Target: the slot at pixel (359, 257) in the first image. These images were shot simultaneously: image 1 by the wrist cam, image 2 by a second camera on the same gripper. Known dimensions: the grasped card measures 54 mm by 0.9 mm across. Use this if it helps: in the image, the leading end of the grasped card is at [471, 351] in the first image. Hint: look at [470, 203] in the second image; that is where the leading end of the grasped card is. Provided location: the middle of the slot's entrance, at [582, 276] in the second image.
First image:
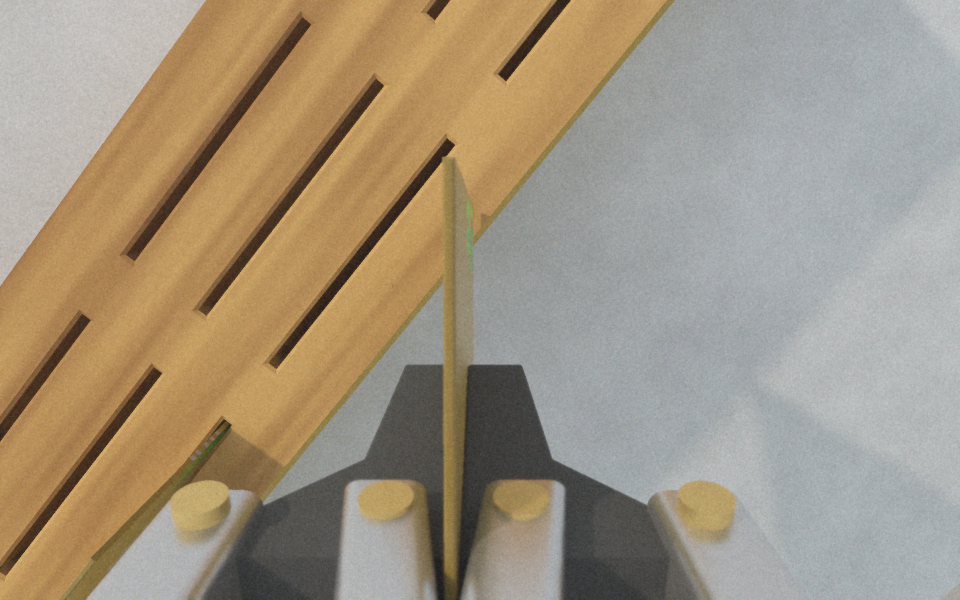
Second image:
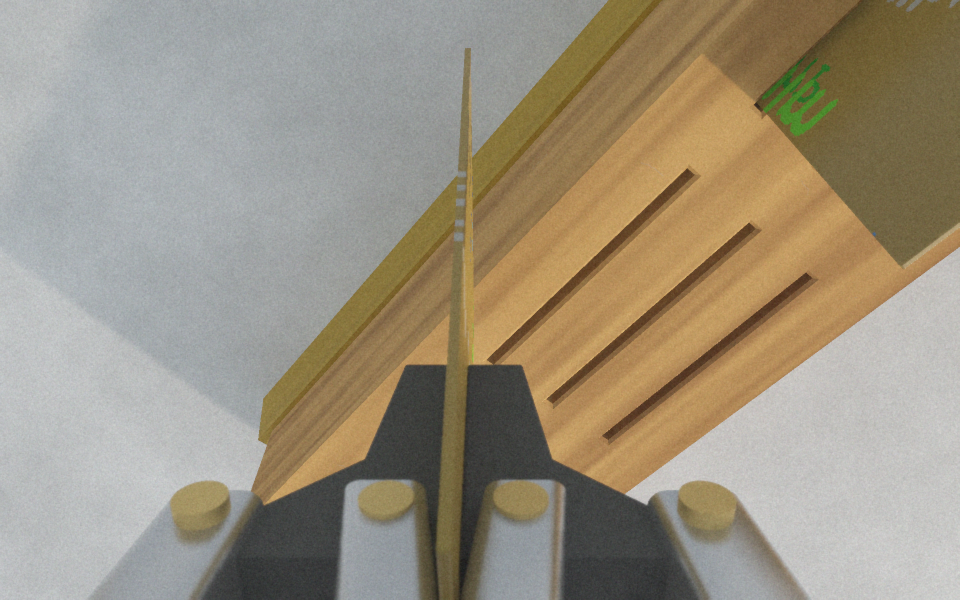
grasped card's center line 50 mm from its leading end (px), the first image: [463, 415]
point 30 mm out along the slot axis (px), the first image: [328, 280]
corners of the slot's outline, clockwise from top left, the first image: [445, 139], [454, 146], [276, 368], [268, 362]
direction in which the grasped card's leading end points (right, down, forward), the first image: [0.00, -0.09, 1.00]
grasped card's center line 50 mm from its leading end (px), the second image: [463, 418]
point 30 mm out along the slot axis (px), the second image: [600, 376]
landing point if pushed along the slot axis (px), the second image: [470, 192]
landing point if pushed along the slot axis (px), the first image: [471, 346]

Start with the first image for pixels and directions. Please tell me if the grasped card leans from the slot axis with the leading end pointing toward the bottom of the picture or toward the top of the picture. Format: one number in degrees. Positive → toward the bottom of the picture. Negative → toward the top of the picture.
5

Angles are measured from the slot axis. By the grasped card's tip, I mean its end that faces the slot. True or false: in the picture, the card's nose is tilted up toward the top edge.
False

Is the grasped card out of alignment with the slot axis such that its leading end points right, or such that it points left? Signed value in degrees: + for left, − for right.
-1

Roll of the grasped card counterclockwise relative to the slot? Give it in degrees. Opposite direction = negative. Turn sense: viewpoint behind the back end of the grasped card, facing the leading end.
39

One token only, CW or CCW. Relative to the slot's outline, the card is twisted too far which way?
CCW

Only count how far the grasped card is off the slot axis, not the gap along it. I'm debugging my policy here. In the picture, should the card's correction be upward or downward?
Upward

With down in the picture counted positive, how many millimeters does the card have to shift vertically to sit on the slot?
-17 mm
